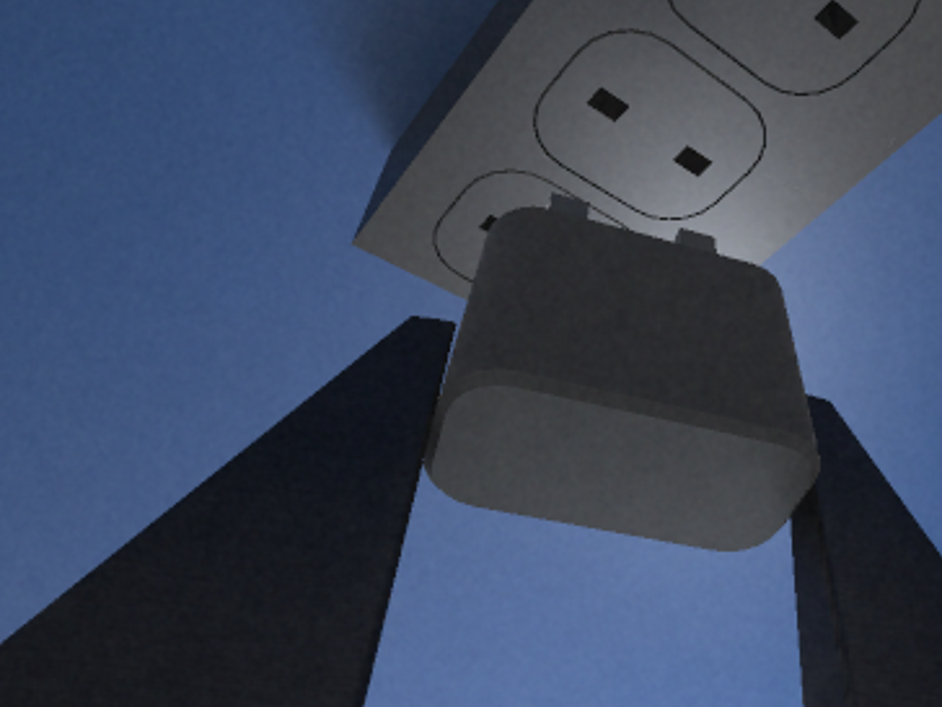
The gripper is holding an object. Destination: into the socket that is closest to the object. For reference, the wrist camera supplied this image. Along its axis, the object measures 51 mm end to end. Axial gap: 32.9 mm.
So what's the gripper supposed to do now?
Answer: Tilt the object's tail end 6 degrees to the far side, pivoting on its tip. Twist it 20 degrees clockwise, as seen from its tail end. Shift the object 4 mm right and 4 mm to the far side. Then push it straight in.
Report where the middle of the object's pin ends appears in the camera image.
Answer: (631,222)
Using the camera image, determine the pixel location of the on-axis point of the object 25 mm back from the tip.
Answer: (628,322)
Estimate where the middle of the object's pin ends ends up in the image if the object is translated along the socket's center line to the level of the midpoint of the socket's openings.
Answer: (632,116)
